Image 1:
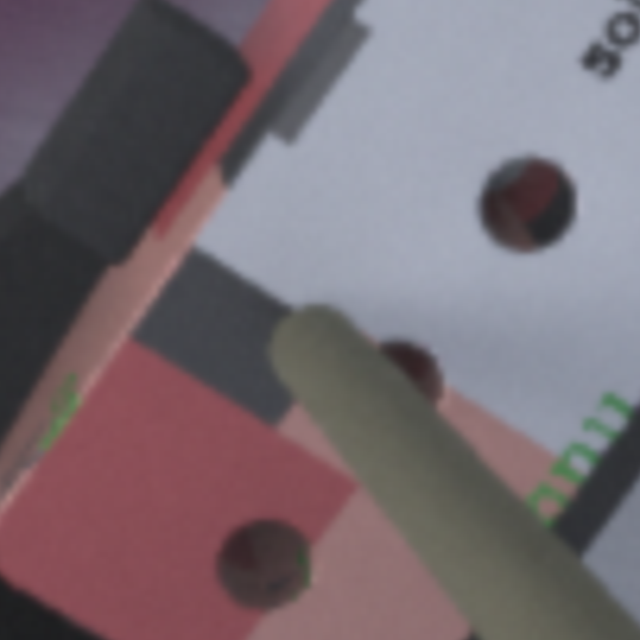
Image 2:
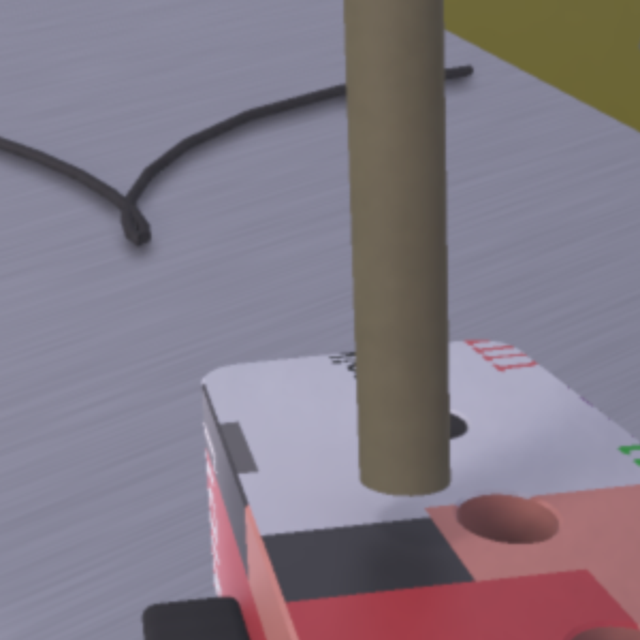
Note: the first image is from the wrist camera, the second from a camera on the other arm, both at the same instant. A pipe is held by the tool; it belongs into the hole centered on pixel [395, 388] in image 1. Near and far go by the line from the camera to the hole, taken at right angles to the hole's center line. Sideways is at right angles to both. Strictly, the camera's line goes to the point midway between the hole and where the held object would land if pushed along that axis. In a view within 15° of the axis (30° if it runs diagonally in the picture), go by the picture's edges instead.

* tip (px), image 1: [315, 348]
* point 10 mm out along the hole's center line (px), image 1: [417, 440]
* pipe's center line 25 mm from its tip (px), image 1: [400, 447]
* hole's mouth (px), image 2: [507, 515]
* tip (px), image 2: [404, 478]
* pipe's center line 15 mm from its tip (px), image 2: [399, 269]
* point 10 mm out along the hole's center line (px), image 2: [512, 387]
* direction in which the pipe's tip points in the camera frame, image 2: [0.08, 0.98, 0.18]
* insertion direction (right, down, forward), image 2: [0.08, 0.95, 0.30]
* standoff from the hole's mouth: 3.8 mm
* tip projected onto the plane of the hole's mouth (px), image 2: [404, 525]
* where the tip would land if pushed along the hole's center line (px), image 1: [309, 330]

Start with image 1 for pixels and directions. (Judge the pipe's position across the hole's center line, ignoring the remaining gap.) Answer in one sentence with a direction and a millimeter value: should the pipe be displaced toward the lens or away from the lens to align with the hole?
It should be displaced 6.2 mm away from the lens.

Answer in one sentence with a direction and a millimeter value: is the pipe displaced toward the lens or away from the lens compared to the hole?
It is displaced 6.2 mm toward the lens.

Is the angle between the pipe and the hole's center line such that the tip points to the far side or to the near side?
far side

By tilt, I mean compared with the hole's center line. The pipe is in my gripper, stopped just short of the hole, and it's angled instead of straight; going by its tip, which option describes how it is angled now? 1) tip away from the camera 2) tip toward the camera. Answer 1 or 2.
1

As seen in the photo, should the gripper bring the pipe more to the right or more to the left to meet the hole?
It should bring it more to the right.

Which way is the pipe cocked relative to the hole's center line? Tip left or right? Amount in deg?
6° left
